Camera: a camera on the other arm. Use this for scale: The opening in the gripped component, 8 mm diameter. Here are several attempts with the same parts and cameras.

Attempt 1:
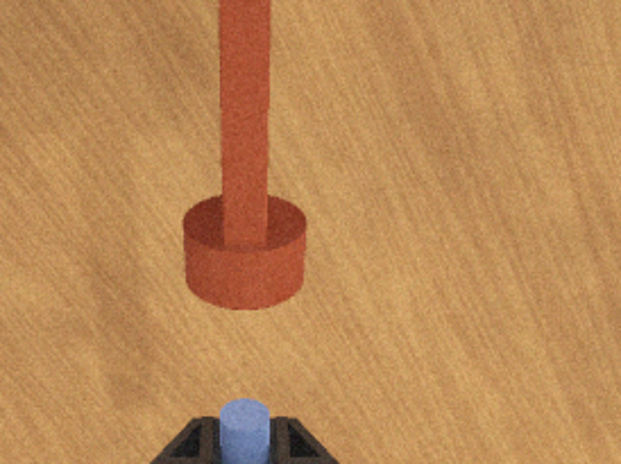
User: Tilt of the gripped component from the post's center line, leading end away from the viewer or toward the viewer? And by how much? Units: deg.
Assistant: 0°
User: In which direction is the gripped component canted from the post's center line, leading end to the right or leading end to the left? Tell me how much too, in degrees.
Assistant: 0°
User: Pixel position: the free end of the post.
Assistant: (244, 414)

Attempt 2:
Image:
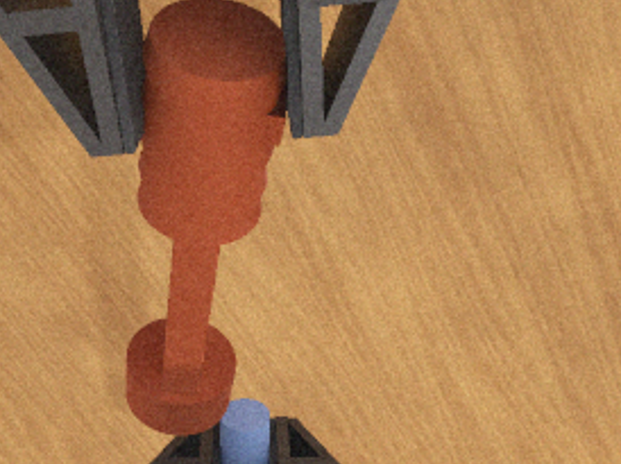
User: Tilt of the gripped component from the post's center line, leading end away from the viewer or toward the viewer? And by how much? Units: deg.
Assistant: Away, 15°
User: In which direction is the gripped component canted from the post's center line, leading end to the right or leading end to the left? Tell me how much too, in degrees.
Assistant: Left, 7°
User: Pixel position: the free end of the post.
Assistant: (244, 414)

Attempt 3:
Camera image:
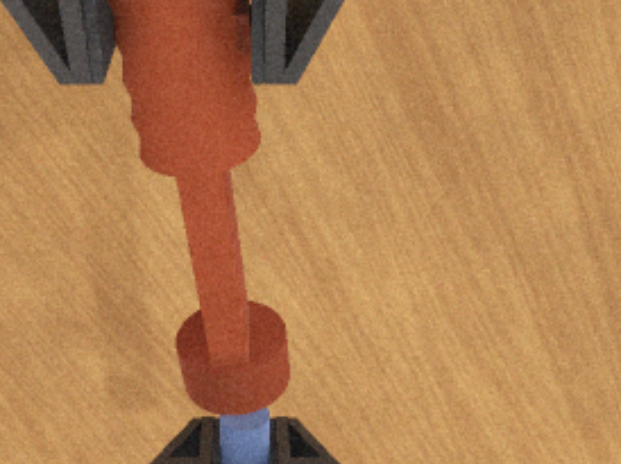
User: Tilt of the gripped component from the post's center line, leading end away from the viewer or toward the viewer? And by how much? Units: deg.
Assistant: Away, 6°
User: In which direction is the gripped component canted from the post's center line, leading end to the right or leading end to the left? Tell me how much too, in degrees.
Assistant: Right, 6°
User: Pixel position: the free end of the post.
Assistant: (244, 414)

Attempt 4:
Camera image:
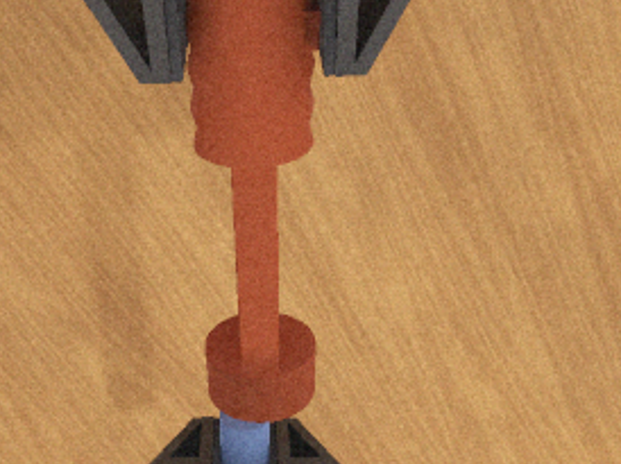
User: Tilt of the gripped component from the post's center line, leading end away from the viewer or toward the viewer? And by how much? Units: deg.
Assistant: Away, 1°
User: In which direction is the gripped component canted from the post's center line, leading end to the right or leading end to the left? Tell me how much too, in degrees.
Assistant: Right, 2°
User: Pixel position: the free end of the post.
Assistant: (244, 414)

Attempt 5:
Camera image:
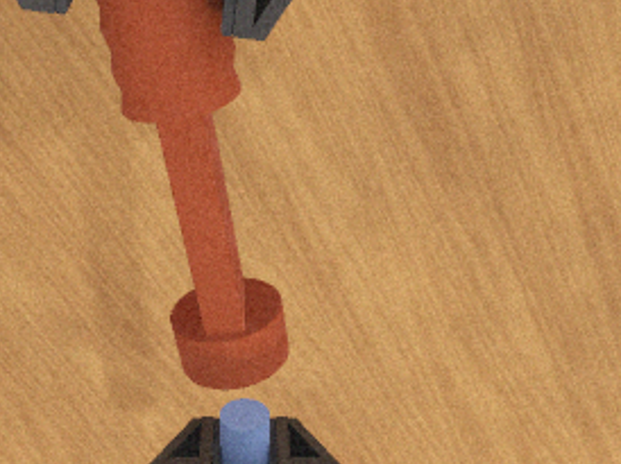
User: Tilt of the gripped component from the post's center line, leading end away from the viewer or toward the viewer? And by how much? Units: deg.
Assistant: 0°
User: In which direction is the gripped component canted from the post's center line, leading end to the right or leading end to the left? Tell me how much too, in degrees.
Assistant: Right, 9°
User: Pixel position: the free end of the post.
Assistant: (244, 414)

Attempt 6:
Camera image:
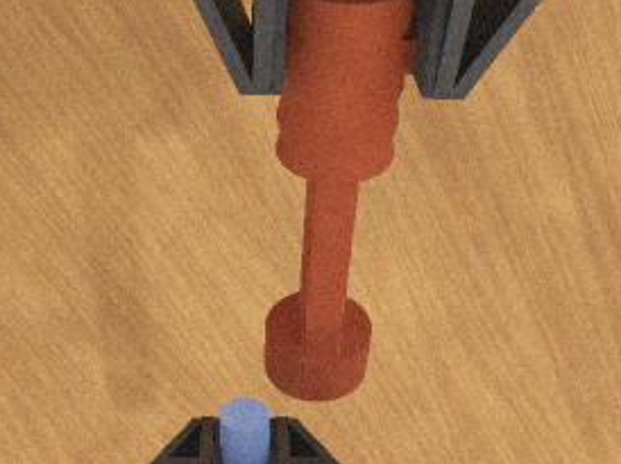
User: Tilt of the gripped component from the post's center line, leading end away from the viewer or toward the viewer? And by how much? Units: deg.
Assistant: Away, 9°
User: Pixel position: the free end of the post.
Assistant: (244, 414)

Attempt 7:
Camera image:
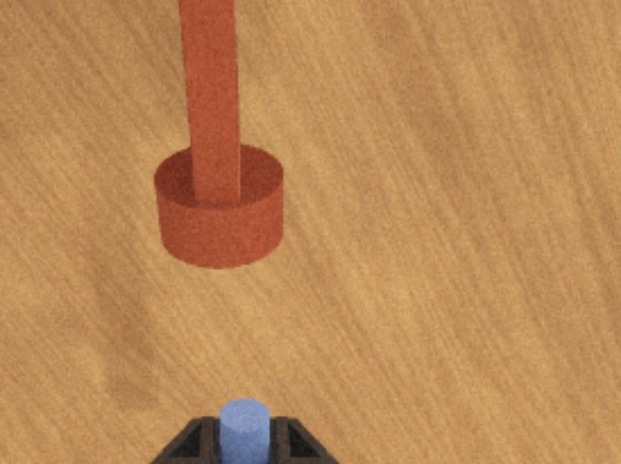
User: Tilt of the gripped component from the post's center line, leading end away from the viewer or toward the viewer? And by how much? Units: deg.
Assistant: Away, 4°
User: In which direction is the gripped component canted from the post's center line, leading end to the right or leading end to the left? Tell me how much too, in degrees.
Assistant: Right, 2°
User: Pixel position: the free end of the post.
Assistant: (244, 414)

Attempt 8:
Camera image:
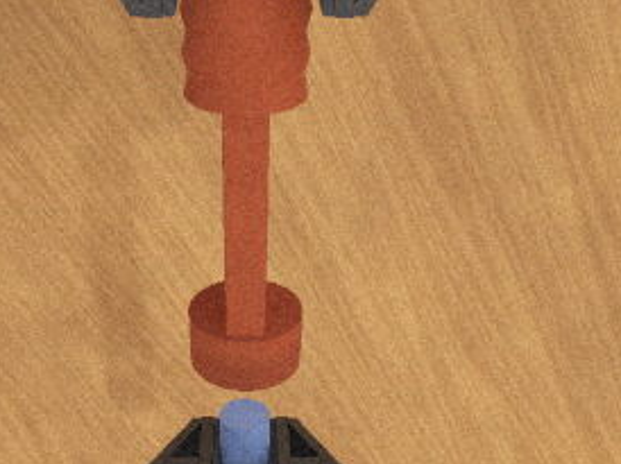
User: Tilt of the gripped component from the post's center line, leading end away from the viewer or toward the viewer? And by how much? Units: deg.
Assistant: 0°
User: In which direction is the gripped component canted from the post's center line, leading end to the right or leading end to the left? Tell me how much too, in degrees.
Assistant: 0°
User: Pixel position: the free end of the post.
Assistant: (244, 414)
